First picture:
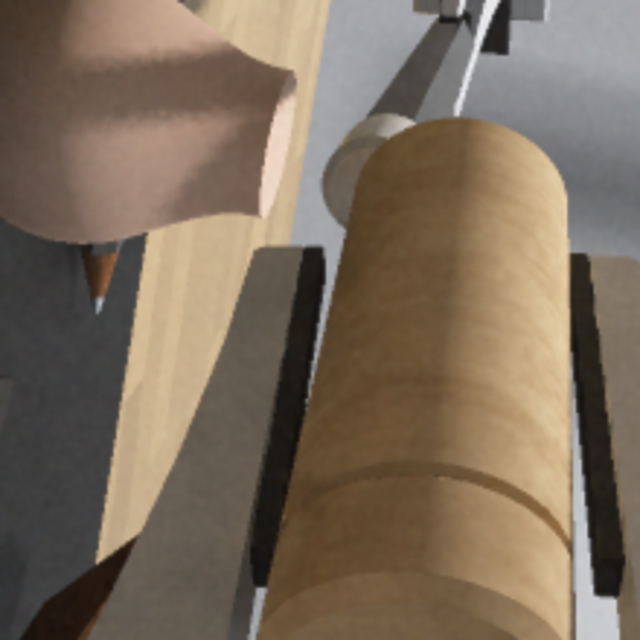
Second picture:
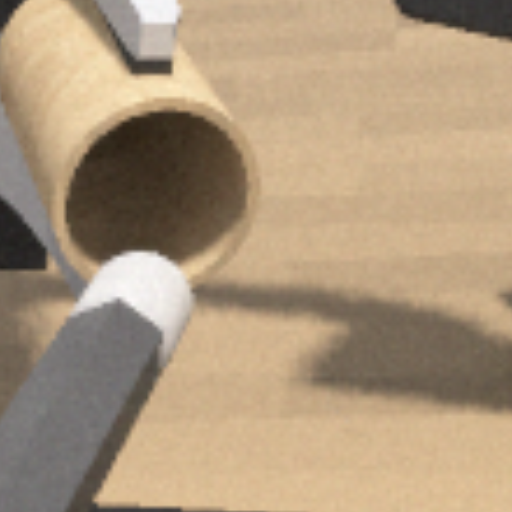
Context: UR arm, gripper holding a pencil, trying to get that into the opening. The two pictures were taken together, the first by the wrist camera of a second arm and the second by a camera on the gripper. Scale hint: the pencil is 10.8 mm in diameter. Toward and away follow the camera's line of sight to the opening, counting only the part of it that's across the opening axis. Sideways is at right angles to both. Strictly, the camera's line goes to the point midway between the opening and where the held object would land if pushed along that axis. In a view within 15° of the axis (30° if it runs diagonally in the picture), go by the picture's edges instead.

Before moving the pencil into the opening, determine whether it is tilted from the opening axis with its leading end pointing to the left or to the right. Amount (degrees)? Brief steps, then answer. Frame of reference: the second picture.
Leading end at [141, 300]
30 mm back along its center line: [76, 409]
If it were straight, that would be at [199, 422]
The difference has a component of 103.1 px to the left
At about 11.36 px/mm, that's 103.1 / 11.36 = 9.1 mm
Its tail end leans asin(9.1 / 30) = 18° that way, so its leading end points to the right
Final answer: 18 degrees right
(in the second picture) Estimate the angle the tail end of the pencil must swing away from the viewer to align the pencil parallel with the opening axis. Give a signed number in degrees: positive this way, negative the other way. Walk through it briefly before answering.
Leading end at [141, 300]
30 mm back along its center line: [76, 409]
If it were straight, that would be at [199, 422]
The difference has a component of 59.1 px toward the viewer
At about 9.78 px/mm, that's 59.1 / 9.78 = 6.0 mm
Its tail end leans asin(6.0 / 30) = 12° that way, so its leading end points away from the viewer
Final answer: 12
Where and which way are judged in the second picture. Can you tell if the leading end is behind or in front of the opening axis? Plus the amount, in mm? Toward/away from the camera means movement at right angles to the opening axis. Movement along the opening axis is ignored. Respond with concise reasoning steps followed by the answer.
The second picture: leading end at [141, 300], opening at [156, 201]
The first picture: leading end at [372, 189], opening at [460, 208]
Let g be the gap along the axis, d the offset away from the second picture's camera, and s the offset to the right in the second picture
s ≈ -5.6 mm
In the second picture it looks 7.9 mm out along the axis: 0.37 g + 0.93 d + 0.03 s = 7.9
In the first picture it looks 1.0 mm out along the axis: 0.58 g + 0.4 d + 0.71 s = 1.0
Solving: g = 3.6 mm, d = 7.3 mm
Final answer: 7.3 mm behind
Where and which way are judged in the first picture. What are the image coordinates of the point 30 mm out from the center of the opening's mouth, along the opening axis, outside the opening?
[475, 60]
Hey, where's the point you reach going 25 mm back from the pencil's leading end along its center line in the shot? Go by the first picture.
[397, 141]
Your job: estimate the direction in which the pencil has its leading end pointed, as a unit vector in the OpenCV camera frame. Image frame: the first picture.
[-0.06, 0.24, -0.97]
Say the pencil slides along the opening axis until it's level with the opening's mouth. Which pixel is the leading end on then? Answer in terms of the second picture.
[135, 287]
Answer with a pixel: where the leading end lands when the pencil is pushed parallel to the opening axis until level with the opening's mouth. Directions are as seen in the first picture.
[368, 211]
